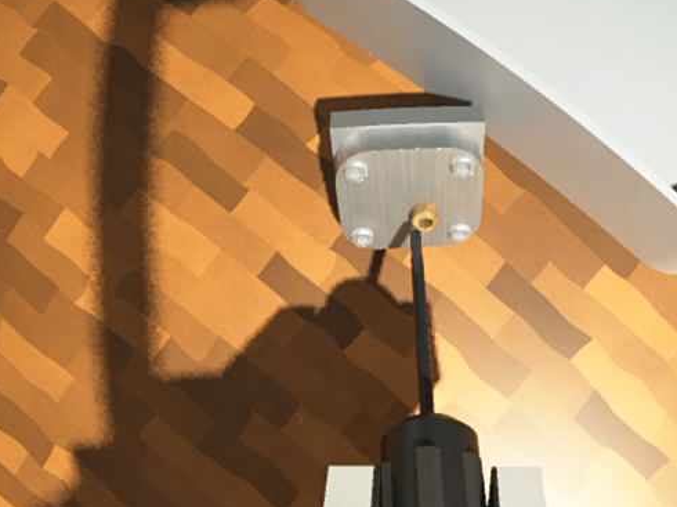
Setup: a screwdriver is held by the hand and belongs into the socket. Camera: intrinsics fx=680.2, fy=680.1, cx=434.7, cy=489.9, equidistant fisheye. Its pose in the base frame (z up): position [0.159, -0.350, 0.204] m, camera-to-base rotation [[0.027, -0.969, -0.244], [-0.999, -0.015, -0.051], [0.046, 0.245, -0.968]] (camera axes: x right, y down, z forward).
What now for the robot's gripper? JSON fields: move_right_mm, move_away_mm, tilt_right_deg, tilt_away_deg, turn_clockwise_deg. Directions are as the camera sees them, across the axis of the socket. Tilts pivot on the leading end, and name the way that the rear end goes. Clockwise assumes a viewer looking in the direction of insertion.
{"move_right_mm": 2.8, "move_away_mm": -1.1, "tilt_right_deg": 0, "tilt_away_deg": 0, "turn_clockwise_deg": 0}
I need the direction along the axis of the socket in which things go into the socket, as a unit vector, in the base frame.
[0.76, 0.05, -0.65]
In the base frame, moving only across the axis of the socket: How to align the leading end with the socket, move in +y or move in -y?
-y
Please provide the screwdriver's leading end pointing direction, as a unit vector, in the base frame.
[0.76, 0.05, -0.65]
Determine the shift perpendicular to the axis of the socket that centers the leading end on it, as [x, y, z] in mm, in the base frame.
[1.0, -2.7, 0.9]
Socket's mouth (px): (425, 223)
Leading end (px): (415, 232)
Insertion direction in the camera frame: [-0.06, -0.90, 0.44]
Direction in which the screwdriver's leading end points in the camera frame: [-0.06, -0.90, 0.44]
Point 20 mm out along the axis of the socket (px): (429, 276)
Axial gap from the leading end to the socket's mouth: 2.4 mm
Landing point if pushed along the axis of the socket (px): (414, 226)
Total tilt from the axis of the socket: 0°
